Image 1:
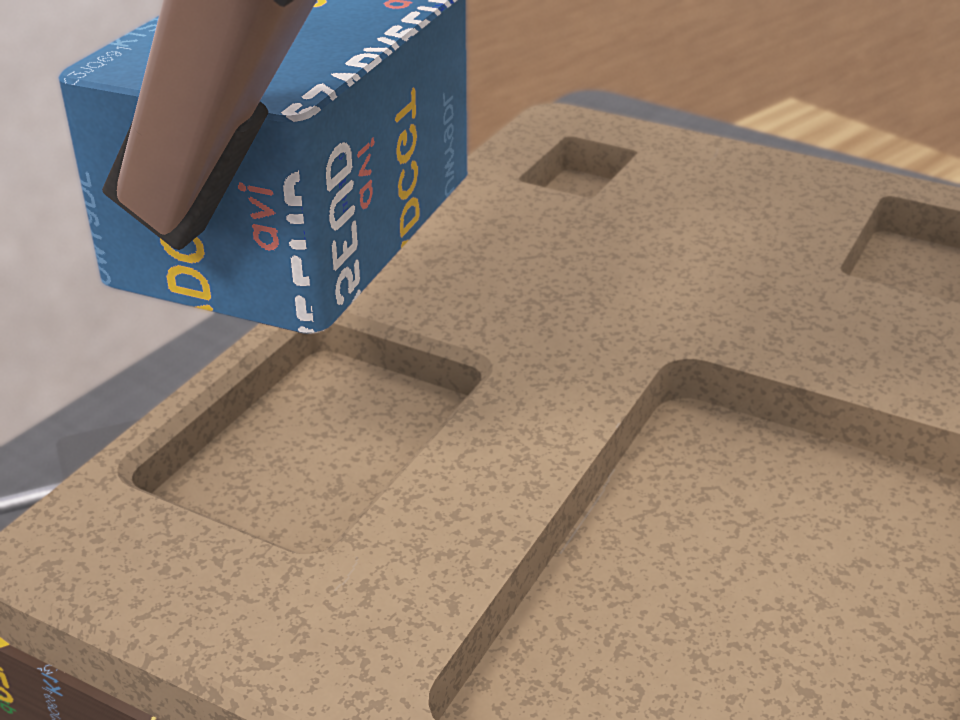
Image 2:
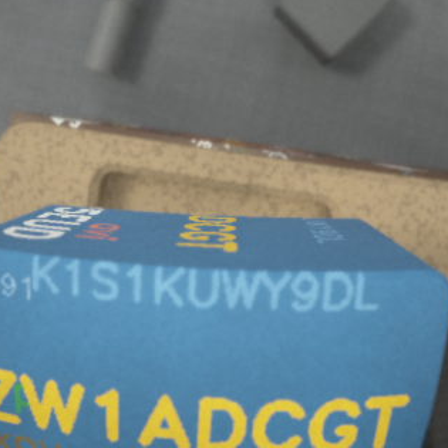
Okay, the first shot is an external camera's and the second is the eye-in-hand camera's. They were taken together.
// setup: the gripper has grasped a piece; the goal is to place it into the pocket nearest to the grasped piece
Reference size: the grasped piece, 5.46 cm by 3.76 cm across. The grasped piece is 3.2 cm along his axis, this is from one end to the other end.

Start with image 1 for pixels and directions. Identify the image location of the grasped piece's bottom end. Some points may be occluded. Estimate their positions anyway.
[297, 224]

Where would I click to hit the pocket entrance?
[315, 414]

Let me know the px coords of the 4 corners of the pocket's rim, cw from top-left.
[119, 471], [314, 308], [489, 363], [316, 551]

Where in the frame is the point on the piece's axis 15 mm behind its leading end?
[288, 136]

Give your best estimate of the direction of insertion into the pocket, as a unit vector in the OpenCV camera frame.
[0.00, 0.82, 0.58]

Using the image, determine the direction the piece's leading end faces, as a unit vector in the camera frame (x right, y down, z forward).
[0.00, 0.82, 0.58]

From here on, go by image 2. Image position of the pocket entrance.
[204, 269]

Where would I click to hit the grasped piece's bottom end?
[197, 325]

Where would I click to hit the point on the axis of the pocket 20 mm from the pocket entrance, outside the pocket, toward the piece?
[198, 296]

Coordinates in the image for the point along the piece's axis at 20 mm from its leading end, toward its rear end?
[186, 383]

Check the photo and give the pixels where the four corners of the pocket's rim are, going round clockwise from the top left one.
[99, 169], [336, 204], [304, 357], [80, 320]

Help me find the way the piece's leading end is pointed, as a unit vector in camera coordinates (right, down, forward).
[0.10, 0.05, 0.99]

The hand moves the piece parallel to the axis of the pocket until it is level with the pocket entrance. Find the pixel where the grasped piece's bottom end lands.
[209, 267]

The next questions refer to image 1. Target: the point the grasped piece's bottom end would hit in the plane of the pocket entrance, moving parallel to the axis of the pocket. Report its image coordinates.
[315, 410]

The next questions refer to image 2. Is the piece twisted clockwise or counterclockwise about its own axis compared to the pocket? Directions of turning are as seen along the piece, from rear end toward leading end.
counterclockwise

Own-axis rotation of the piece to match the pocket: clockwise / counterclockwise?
clockwise

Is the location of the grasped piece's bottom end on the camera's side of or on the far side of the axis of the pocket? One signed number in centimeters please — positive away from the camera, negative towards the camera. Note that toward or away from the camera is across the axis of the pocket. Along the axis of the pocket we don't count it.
-0.06

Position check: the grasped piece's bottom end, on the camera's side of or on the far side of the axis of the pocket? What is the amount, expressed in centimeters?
camera's side, 0.06 cm
